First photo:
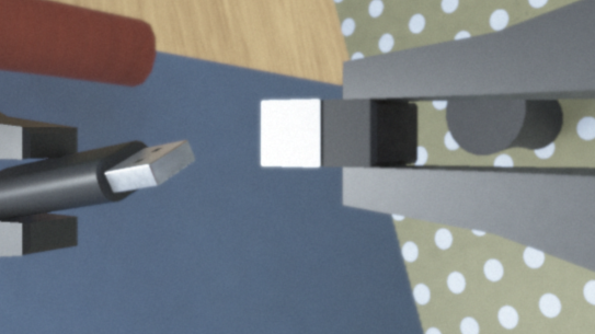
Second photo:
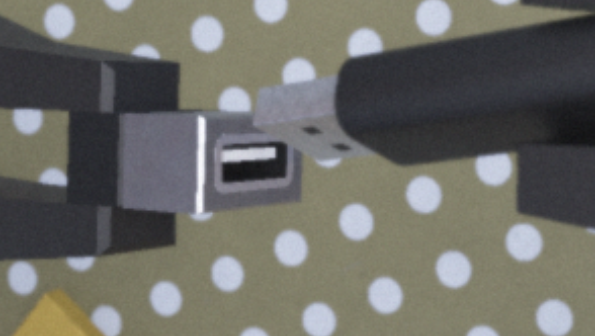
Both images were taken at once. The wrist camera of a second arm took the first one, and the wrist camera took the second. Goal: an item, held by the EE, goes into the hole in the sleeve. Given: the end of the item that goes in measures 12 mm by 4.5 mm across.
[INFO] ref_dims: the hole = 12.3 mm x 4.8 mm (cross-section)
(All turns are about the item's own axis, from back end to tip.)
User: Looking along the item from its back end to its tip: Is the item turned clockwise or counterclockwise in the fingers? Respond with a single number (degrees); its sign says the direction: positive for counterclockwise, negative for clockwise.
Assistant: -22
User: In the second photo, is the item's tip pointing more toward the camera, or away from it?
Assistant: away
